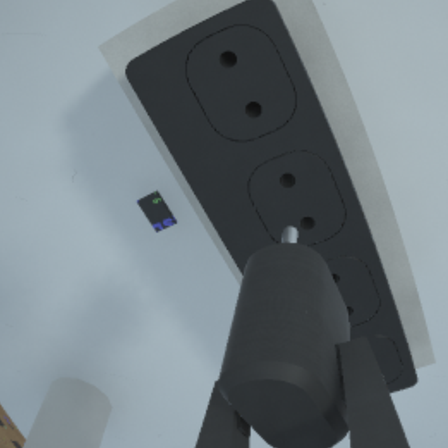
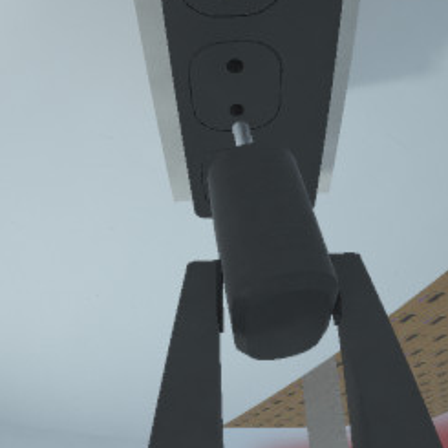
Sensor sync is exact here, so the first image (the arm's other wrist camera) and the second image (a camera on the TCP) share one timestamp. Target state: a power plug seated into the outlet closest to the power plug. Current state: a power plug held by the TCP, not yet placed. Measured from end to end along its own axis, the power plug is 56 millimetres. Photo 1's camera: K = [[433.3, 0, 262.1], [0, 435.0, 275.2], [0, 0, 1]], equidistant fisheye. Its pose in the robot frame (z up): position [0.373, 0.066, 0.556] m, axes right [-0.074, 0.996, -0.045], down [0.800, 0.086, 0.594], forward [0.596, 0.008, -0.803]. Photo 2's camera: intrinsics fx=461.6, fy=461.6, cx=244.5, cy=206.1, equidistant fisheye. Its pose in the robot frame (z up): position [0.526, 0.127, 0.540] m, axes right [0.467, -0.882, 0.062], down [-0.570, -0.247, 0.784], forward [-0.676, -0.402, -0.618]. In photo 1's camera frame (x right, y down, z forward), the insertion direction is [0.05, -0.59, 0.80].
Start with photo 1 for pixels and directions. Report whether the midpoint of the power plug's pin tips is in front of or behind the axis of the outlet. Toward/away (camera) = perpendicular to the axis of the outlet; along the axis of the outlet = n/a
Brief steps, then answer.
Photo 1: leading end at (302, 255), outlet at (297, 202)
Photo 2: leading end at (241, 152), outlet at (235, 89)
Let g be the gap along the axis, d the offset away from photo 1's camera, and s the offset to the right in photo 1
s ≈ 0.6 mm
In photo 1 it looks 16.1 mm out along the axis: 0.45 g + 0.89 d = 16.1
In photo 2 it looks 18.1 mm out along the axis: 0.6 g - 0.74 d - 0.29 s = 18.1
Solving: g = 32.5 mm, d = 1.7 mm
Answer: behind
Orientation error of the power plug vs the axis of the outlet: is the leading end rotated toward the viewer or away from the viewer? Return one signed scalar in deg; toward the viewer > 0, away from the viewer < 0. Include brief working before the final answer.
If it were straight, the power plug would be seen about 34° from end-on
It's seen about 39° from end-on
Its back end leans 39 - 34 = 5° away from the viewer, so its leading end points toward the viewer
Answer: 5
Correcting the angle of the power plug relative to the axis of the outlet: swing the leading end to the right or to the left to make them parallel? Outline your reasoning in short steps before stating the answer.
Leading end at (302, 255)
50 mm back along its center line: (288, 397)
If it were straight, that would be at (308, 386)
The difference has a component of 20.7 px to the left
At about 4.55 px/mm, that's 20.7 / 4.55 = 4.5 mm
Its back end leans asin(4.5 / 50) = 5° that way, so its leading end points to the right
Answer: left
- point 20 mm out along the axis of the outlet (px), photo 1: (299, 230)
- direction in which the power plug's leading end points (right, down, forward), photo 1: [0.13, -0.66, 0.74]
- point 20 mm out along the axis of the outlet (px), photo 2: (239, 128)
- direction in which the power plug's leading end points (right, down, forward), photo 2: [-0.18, -0.74, 0.65]
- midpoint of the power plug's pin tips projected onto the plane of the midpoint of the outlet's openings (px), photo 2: (235, 84)
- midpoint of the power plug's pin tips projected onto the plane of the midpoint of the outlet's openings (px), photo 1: (299, 206)
